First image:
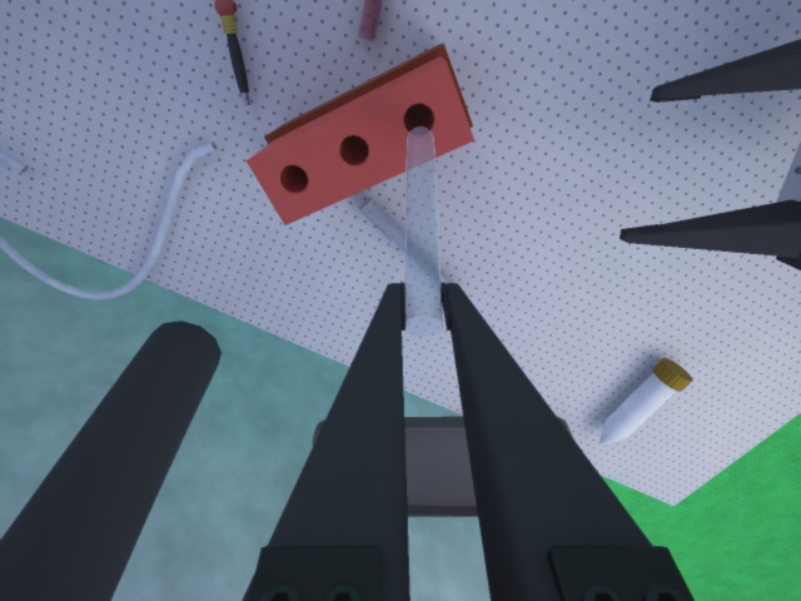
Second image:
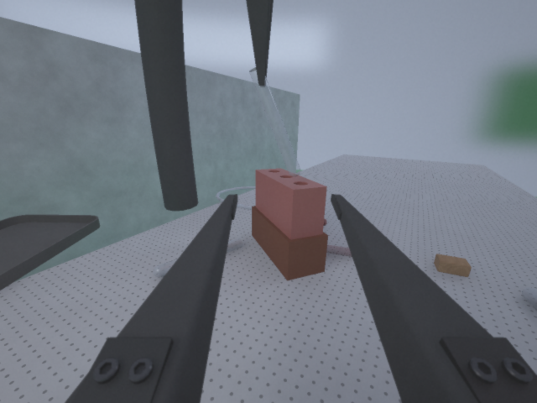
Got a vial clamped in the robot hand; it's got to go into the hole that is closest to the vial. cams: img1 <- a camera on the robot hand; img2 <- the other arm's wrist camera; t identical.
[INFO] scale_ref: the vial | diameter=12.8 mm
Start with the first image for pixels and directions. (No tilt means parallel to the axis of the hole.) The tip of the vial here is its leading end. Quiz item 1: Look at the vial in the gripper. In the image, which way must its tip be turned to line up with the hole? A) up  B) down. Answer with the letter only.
B
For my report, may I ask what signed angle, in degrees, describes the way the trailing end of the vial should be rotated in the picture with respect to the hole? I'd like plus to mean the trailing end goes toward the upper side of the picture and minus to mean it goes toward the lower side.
+23°
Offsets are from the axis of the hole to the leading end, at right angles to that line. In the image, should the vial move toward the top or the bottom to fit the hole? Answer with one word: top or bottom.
top
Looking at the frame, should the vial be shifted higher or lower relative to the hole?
Higher
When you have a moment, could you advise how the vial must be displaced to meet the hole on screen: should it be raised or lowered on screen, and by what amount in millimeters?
Raised, 4.9 mm
